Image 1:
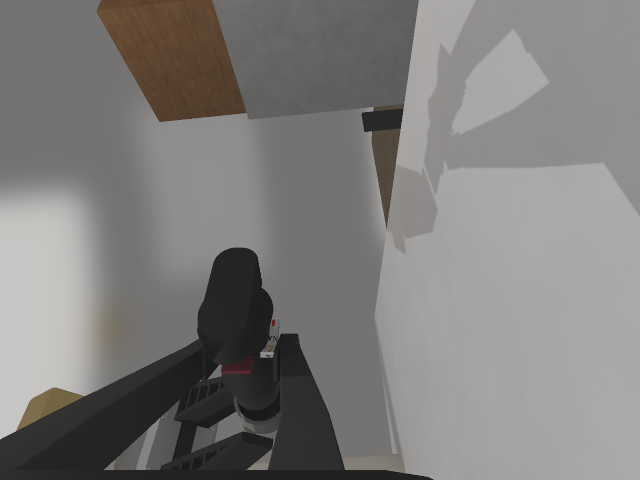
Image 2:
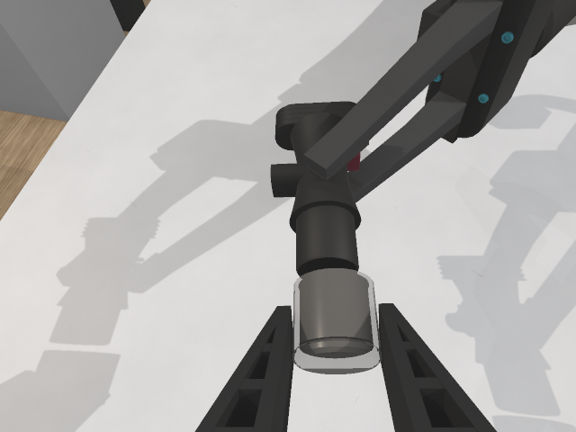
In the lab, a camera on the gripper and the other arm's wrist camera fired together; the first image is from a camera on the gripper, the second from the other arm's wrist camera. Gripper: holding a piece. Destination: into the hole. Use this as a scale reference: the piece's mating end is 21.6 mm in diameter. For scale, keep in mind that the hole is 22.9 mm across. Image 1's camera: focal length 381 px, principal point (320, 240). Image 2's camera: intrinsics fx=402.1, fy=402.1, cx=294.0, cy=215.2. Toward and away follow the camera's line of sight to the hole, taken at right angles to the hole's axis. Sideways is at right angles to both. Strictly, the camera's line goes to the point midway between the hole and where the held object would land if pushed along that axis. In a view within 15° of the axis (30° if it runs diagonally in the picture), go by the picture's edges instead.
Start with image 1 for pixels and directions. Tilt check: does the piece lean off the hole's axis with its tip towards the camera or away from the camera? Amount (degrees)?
Towards, 0.7°
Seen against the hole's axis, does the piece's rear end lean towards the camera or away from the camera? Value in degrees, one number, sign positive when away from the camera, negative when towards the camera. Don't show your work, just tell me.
+0.7
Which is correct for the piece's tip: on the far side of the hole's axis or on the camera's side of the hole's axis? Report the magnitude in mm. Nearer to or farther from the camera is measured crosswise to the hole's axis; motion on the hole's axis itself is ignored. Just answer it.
Far side, 2.3 mm
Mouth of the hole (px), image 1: (261, 395)
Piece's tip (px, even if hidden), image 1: (257, 387)
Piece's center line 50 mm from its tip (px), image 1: (242, 334)
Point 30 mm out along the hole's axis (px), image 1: (254, 368)
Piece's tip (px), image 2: (327, 271)
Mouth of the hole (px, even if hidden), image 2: (333, 286)
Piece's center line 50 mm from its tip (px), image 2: (322, 163)
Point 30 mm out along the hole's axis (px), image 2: (330, 214)
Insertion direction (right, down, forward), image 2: [-0.01, 0.82, -0.58]
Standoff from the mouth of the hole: 4.8 mm
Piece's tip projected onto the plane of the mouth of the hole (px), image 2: (328, 284)
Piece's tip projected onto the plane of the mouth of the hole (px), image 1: (258, 391)
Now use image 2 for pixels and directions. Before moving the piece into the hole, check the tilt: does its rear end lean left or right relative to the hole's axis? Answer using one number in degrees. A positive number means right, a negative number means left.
-0.6
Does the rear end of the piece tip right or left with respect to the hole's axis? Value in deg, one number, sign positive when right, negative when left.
-0.6
